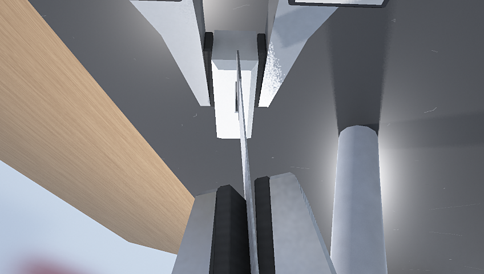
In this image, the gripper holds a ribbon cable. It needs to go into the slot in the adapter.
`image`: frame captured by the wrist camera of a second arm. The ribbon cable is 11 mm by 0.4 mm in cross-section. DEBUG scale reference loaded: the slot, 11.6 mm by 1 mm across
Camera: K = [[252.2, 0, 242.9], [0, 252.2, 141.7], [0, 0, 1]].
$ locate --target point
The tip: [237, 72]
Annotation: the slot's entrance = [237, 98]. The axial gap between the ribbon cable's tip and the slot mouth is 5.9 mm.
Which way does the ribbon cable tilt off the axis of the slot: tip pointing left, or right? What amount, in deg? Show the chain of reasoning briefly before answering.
Tip at [237, 72]
30 mm back along its center line: [246, 187]
If it were straight, that would be at [237, 192]
The difference has a component of 9.3 px right
At about 6.43 px/mm, that's 9.3 / 6.43 = 1.4 mm
Its tail end leans asin(1.4 / 30) = 3° that way, so its tip points left
Answer: left, 3 degrees
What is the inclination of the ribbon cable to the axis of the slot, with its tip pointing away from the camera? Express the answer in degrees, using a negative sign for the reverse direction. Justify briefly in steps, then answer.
If it were straight, the ribbon cable would be seen about 37° from end-on
It's seen about 35° from end-on
Its tail end leans 37 - 35 = 2° towards the camera, so its tip points away from the camera
Answer: 2
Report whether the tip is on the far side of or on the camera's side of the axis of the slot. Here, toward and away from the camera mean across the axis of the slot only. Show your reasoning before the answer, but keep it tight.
Tip at [237, 72], slot at [237, 98]
Gap along the axis ≈ 5.9 mm
Pushed straight in, it lands at [237, 57]
Its miss has a component of 40.6 px towards the camera
Scale that way ≈ 3.04 px/mm
Offset = 40.6 / 3.04 = 13.4 mm
Answer: camera's side
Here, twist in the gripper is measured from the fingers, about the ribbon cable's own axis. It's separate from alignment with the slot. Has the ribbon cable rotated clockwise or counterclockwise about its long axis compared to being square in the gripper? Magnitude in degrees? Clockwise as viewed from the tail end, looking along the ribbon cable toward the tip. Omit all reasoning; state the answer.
clockwise, 25 degrees
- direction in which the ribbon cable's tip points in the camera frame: [-0.06, -0.77, 0.64]
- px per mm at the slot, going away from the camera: 2.6
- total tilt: 4 degrees
